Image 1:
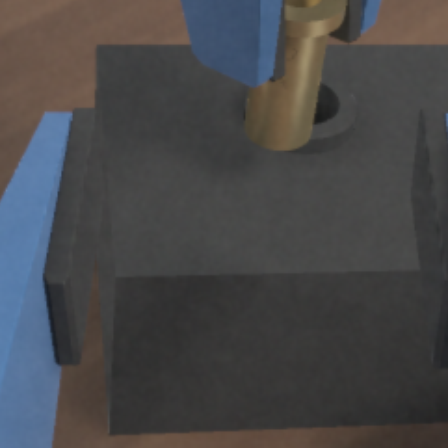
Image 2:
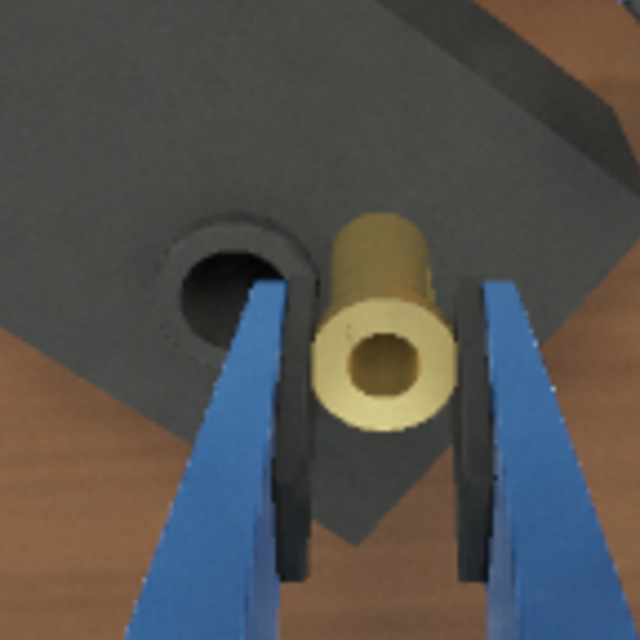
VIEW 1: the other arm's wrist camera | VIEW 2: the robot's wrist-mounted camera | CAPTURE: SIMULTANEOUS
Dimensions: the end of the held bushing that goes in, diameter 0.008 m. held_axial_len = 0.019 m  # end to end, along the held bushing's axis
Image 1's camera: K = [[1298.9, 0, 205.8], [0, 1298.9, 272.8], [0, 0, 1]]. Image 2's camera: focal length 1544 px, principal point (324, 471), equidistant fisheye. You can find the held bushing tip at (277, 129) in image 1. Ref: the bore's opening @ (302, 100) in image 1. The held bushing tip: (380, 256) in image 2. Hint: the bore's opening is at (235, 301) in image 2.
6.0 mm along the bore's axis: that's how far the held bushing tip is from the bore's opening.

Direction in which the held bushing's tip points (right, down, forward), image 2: [0.02, -0.54, 0.84]
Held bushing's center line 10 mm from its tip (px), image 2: (382, 311)
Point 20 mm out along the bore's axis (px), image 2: (218, 416)
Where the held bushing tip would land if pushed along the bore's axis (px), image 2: (379, 227)
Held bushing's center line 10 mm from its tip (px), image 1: (288, 59)
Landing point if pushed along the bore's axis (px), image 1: (272, 167)
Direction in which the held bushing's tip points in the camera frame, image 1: [-0.08, 0.71, 0.70]
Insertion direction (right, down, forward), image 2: [0.02, -0.54, 0.84]

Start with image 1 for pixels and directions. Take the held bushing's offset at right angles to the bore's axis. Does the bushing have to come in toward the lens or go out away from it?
out

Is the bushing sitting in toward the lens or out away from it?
in
